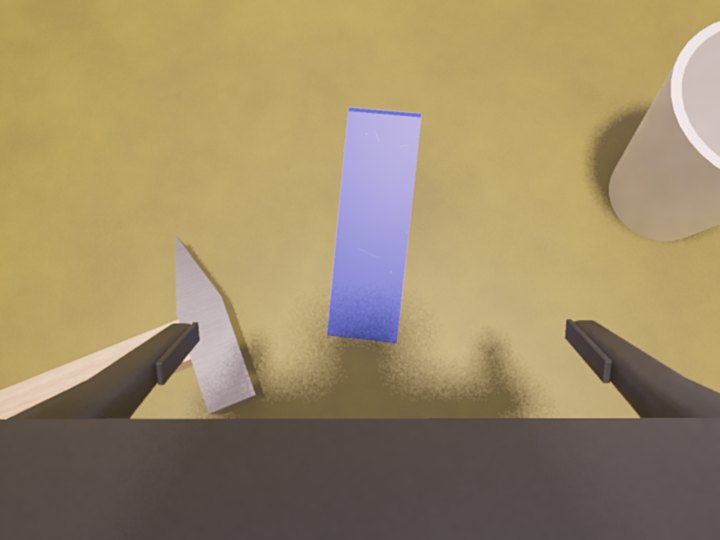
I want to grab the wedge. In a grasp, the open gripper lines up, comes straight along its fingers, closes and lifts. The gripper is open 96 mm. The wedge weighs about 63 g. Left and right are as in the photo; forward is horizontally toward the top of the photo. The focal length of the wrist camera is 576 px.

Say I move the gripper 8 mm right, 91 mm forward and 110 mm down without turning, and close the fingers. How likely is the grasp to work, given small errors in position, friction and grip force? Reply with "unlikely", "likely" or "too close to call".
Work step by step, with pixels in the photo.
Open fingertips: (297, 184) and (494, 180)
Their height above the table: 12 mm
Way in: clear.
The fingers overlap it by 19 mm from their tips.
Width at the pads: 34 mm
Once gripped, the pads press on it about 5° from head-on.
Weight: about 63 g
Center of mass: (376, 203)
The pads can hold that.
Answer: likely

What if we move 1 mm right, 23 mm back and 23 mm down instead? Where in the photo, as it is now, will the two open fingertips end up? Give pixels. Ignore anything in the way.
(220, 421) and (550, 421)

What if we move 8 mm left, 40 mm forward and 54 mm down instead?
(230, 249) and (488, 246)

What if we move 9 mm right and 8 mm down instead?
(242, 335) and (590, 333)

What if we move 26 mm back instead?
(192, 430) and (574, 430)

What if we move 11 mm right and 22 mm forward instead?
(245, 250) and (599, 246)

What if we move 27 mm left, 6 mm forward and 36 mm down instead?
(153, 331) and (444, 329)

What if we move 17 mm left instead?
(136, 331) and (499, 328)

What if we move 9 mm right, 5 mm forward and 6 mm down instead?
(240, 317) and (590, 314)
